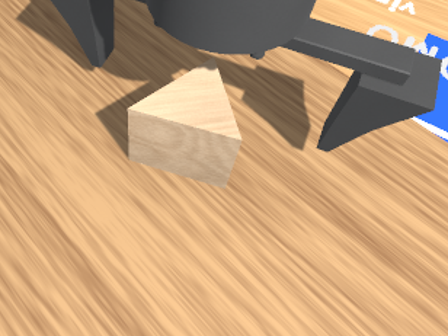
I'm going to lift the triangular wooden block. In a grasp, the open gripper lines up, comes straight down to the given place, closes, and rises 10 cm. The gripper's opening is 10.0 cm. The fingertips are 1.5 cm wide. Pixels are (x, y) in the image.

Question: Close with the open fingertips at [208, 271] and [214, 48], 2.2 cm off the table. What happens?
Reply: It's held firmly, and lifts cleanly.
